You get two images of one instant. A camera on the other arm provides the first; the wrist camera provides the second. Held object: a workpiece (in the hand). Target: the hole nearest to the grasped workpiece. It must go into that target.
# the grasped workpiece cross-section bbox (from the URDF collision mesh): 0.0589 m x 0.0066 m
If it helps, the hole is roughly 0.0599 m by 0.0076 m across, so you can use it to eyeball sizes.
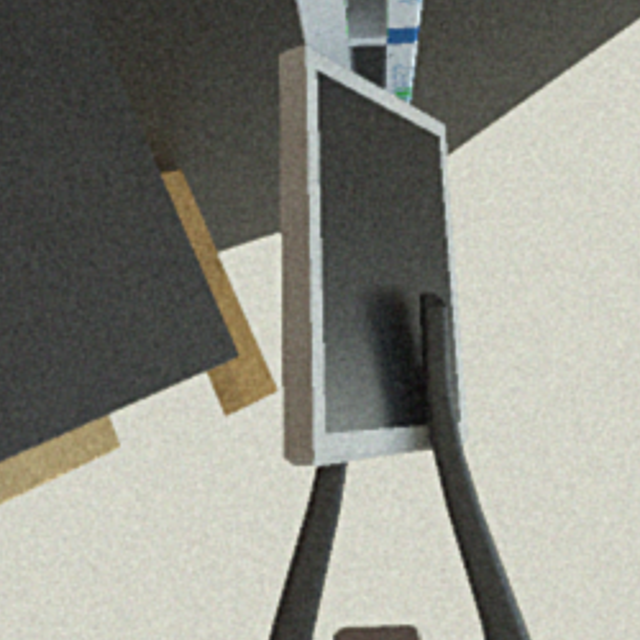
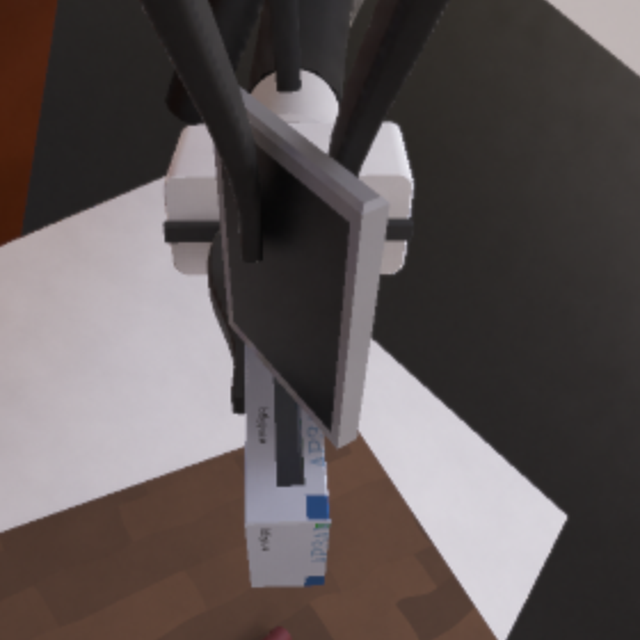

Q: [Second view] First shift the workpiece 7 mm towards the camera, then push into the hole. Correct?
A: No. Roll the workpiece 31.4 degrees clockwise, as seen from its rear end. Then make that move, and push it straight in.
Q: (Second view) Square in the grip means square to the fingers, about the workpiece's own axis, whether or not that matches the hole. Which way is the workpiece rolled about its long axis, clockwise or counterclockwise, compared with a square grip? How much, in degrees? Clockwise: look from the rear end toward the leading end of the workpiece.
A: counterclockwise, 31.4 degrees
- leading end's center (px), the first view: (371, 89)
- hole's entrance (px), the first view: (369, 97)
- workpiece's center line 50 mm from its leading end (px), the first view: (382, 313)
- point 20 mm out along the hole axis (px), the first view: (372, 180)
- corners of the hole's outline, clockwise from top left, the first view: (348, 45), (387, 44), (384, 135), (356, 136)
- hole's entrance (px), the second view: (287, 399)
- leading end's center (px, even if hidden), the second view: (288, 380)
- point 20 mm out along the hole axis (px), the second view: (286, 353)
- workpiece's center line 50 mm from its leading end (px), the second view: (289, 242)
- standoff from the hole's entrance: 1 mm
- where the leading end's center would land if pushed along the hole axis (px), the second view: (288, 381)
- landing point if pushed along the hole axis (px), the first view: (371, 86)
